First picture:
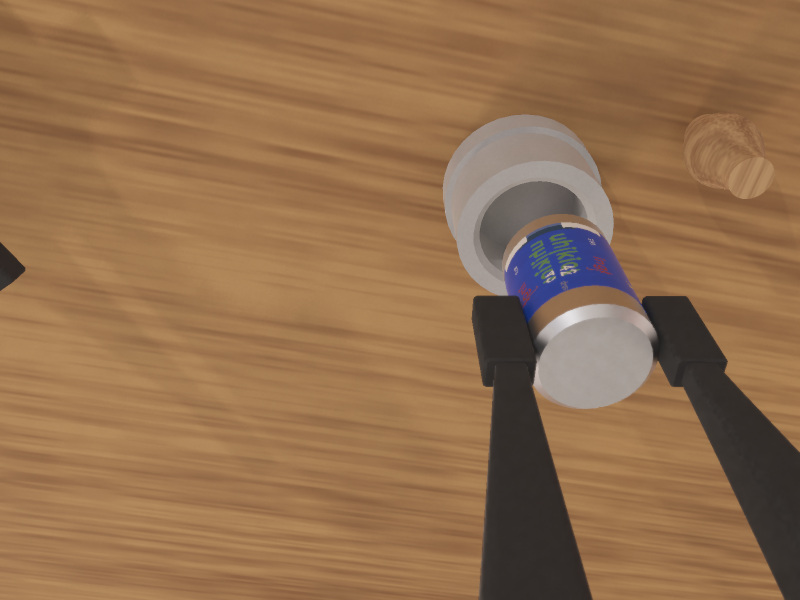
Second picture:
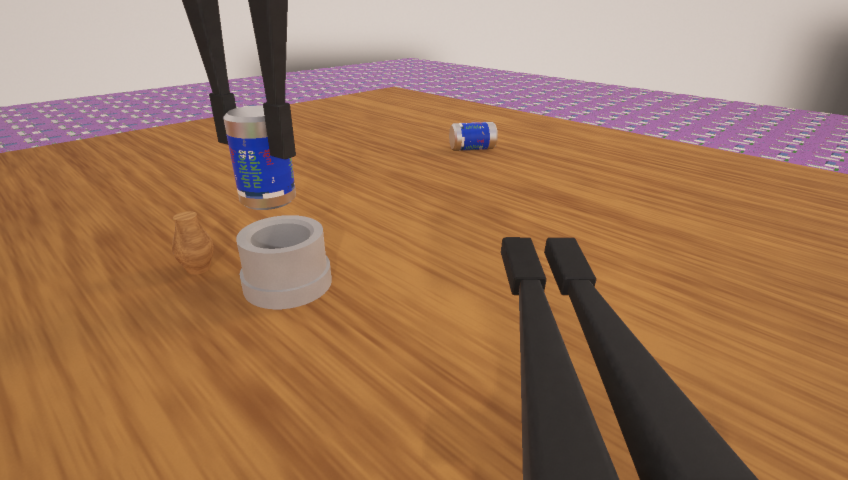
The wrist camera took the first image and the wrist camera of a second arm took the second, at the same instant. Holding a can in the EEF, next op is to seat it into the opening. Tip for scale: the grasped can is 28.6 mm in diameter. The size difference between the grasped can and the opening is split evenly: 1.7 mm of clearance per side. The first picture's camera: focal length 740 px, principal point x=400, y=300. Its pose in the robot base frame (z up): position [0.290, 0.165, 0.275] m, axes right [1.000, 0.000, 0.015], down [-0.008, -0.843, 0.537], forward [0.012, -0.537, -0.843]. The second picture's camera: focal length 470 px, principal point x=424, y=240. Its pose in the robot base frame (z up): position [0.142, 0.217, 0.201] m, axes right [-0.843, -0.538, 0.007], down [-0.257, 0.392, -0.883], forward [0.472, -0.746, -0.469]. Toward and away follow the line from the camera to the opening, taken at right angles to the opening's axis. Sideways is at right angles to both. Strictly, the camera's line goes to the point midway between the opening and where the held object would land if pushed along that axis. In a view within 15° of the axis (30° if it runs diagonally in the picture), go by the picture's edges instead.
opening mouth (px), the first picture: x=534, y=234
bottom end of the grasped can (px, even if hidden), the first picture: x=554, y=258
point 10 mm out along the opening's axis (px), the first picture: x=540, y=251
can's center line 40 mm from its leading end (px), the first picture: x=588, y=346
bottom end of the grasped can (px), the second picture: x=268, y=200
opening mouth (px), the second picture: x=280, y=232
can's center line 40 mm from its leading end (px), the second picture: x=256, y=124
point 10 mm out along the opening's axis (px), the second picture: x=277, y=216
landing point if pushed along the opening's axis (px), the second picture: x=274, y=234
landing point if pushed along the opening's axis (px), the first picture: x=541, y=224
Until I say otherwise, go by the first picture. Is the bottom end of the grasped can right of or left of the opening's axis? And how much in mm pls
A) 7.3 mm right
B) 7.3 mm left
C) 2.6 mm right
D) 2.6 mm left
C
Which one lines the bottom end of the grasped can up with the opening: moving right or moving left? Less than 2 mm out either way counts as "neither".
left
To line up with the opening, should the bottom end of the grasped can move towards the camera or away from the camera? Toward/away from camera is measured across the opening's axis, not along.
away
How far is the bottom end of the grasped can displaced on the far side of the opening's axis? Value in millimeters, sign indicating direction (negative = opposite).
-2.3
